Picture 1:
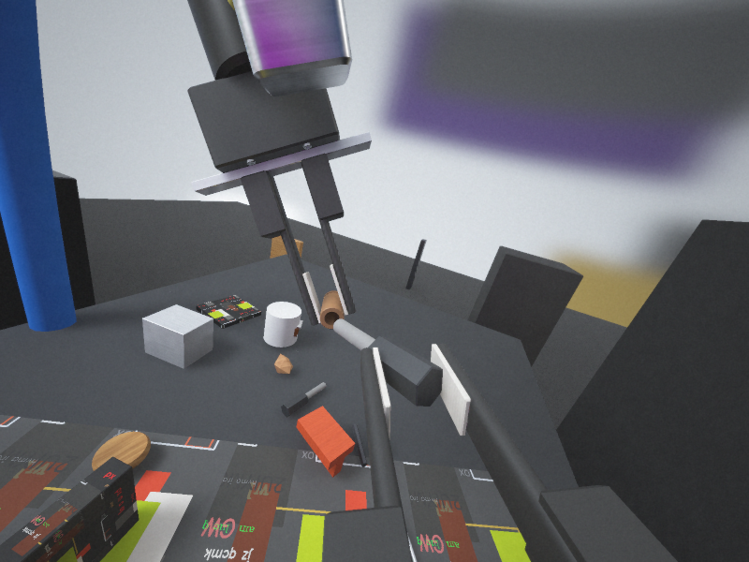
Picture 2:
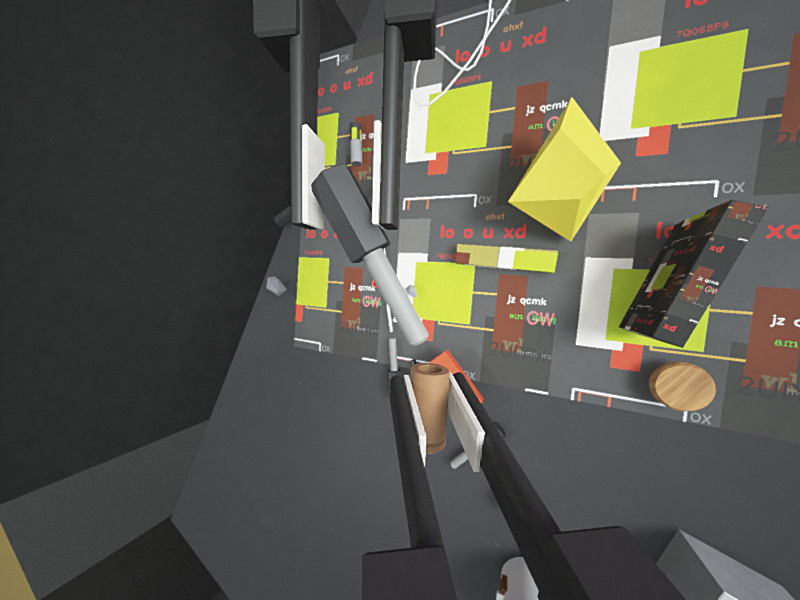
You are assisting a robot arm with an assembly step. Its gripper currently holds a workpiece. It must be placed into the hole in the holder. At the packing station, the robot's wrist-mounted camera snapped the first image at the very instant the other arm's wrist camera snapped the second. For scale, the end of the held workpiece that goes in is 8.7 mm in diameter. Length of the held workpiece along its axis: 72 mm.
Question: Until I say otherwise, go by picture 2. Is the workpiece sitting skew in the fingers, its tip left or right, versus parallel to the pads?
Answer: right

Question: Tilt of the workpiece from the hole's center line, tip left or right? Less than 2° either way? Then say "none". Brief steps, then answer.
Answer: Tip at [420, 341]
50 mm back along its center line: [358, 229]
If it were straight, that would be at [426, 211]
The difference has a component of 66.1 px left
At about 2.6 px/mm, that's 66.1 / 2.6 = 25.4 mm
Its tail end leans asin(25.4 / 50) = 31° that way, so its tip points right
Answer: right

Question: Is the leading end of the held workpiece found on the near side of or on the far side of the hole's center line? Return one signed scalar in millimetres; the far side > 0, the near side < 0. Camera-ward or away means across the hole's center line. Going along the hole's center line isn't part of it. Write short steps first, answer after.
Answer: Picture 2: tip at [420, 341], hole at [430, 368]
Picture 1: tip at [338, 325], hole at [332, 318]
Let g be the gap along the axis, d the offset away from picture 2's camera, and s the offset to the right in picture 2
s ≈ -4.4 mm
In picture 2 it looks 10.0 mm out along the axis: 0.95 g + 0.33 d + 0.01 s = 10.0
In picture 1 it looks 3.5 mm out along the axis: 0.44 g + 0.89 d + 0.15 s = 3.5
Solving: g = 10.8 mm, d = -0.7 mm
Answer: -0.7
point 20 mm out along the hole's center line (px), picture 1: [330, 334]
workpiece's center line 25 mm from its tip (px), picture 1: [361, 340]
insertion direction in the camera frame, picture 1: [-0.08, -0.32, 0.94]
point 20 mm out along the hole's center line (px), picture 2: [432, 319]
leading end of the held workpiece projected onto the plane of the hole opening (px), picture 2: [419, 368]
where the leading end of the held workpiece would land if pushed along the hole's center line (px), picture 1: [338, 317]
